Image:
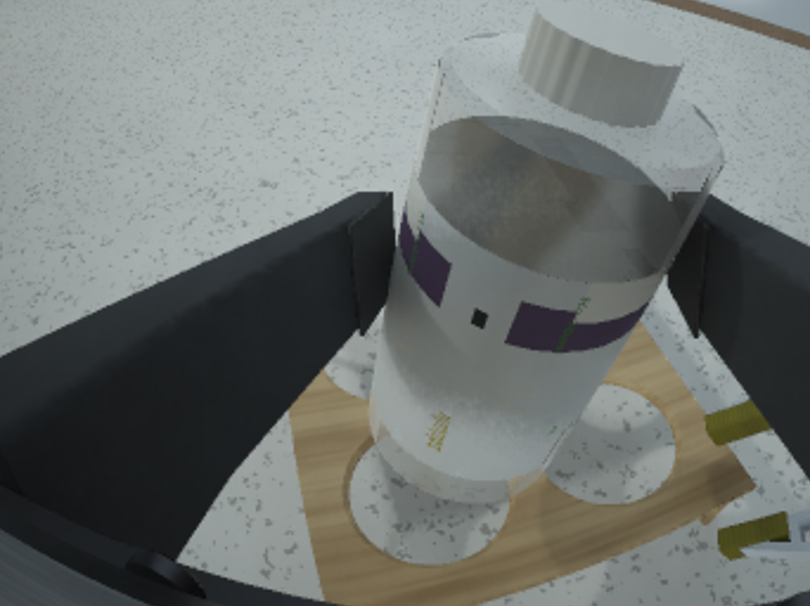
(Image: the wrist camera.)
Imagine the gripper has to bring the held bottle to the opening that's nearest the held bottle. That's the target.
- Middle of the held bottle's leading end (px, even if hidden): [462, 422]
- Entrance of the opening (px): [428, 488]
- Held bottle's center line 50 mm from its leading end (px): [504, 314]
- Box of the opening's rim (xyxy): [348, 422, 510, 562]
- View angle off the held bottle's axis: 34 degrees
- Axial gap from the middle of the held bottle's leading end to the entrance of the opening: 42 mm
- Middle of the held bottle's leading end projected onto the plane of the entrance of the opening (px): [462, 479]

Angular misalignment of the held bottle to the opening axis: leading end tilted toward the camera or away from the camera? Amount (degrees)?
Toward, 1 degree

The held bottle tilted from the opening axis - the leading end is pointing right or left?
Left

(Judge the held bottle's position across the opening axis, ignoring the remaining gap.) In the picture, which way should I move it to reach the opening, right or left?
left

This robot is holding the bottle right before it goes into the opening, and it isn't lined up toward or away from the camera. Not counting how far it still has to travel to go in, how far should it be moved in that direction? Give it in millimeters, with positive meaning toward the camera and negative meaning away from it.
+4 mm

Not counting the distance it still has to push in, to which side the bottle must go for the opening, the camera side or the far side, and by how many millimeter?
To the camera side, 4 mm.
